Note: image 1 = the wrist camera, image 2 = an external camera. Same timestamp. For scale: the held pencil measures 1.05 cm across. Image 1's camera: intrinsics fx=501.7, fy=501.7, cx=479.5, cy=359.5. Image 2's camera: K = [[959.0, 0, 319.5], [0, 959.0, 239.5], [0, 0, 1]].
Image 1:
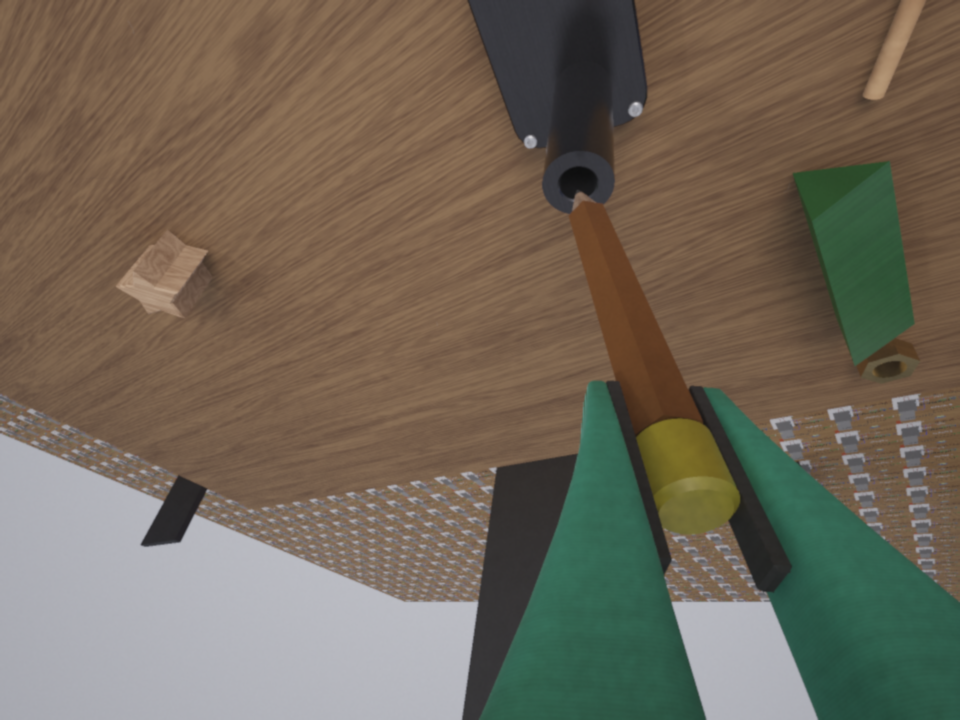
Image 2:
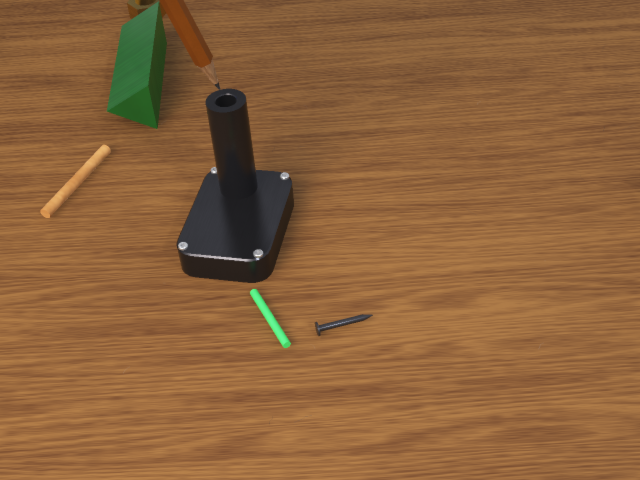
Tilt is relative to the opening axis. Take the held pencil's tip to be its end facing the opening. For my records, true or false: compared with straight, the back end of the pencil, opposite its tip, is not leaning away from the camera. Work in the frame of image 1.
True
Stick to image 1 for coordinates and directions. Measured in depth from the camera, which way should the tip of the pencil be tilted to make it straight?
Toward the camera
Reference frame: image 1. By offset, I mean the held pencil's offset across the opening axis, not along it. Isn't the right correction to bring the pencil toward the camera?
No
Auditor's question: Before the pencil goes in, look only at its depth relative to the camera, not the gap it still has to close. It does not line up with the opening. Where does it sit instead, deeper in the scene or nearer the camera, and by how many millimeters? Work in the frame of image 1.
Nearer the camera, 4.2 mm
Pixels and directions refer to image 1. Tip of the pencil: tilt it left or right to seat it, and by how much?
Right by 7.7°
